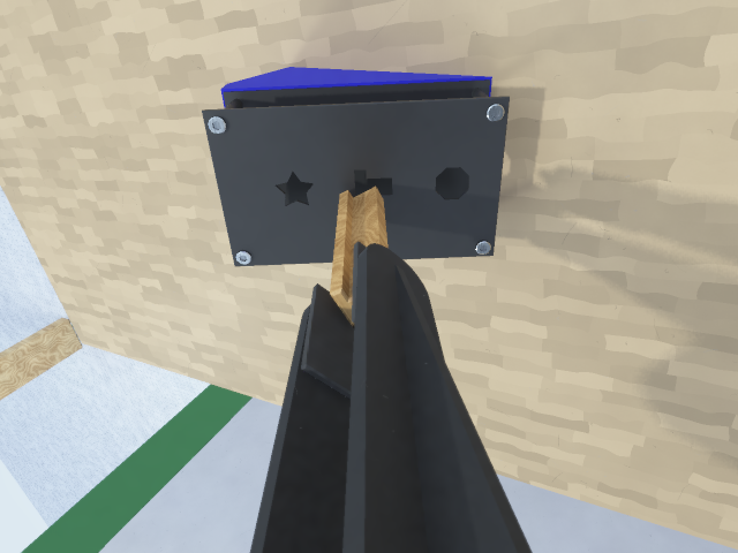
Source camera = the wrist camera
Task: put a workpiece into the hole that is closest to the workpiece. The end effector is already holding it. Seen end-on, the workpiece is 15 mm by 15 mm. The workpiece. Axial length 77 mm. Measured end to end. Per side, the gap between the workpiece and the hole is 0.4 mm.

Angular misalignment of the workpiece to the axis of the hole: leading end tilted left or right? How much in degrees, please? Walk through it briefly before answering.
Leading end at x=363, y=200
30 mm back along its center line: x=364, y=231
If it were straight, that would be at x=364, y=231
The difference has a component of 0.0 px left
At about 2.69 px/mm, that's 0.0 / 2.69 = 0.0 mm
Its rear end leans asin(0.0 / 30) = 0° that way
Final answer: 0 degrees
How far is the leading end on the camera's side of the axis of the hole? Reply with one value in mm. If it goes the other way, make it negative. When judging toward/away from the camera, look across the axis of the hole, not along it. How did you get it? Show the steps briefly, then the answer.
Leading end at x=363, y=200, hole at x=373, y=187
Gap along the axis ≈ 3.8 mm
Pushed straight in, it lands at x=363, y=196
Its miss has a component of 9.1 px away from the camera
Scale that way ≈ 2.2 px/mm
Offset = 9.1 / 2.2 = 4.1 mm
Final answer: -4.1
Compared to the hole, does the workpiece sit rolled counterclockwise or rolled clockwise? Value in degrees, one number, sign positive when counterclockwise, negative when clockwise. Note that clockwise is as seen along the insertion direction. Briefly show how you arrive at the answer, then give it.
Across its leading end, its midline runs from x=350, y=206 to x=377, y=193
Matched to the hole, that would run from x=348, y=200 to x=379, y=199
So it's rolled about 25° counterclockwise
Final answer: 25
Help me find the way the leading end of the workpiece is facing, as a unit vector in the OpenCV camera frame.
[-0.01, -0.52, 0.85]
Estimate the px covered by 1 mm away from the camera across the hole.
2.2
